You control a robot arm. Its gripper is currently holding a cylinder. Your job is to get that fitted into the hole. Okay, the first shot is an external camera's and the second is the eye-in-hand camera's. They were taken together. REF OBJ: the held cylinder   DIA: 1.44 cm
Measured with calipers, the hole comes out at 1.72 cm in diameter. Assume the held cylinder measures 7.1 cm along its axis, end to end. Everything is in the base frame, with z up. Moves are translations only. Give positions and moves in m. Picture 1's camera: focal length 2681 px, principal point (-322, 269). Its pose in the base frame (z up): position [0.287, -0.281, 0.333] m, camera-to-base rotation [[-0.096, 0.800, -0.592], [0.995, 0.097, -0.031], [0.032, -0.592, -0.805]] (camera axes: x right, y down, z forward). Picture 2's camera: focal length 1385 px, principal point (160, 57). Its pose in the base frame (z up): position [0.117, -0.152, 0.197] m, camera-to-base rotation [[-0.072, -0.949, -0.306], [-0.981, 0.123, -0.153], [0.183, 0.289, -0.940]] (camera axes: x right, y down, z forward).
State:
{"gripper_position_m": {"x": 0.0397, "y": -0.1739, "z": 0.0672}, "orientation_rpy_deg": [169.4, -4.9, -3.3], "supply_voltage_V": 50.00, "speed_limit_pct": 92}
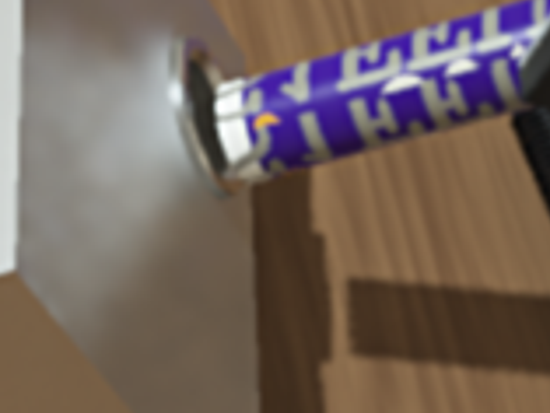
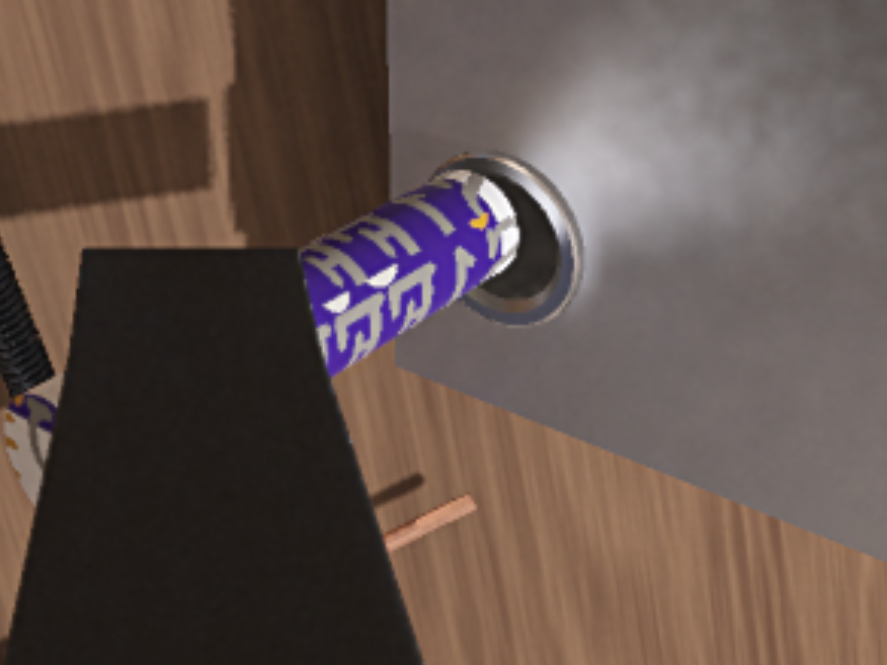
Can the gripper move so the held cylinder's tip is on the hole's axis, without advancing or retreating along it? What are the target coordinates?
{"x": 0.0366, "y": -0.1750, "z": 0.0689}
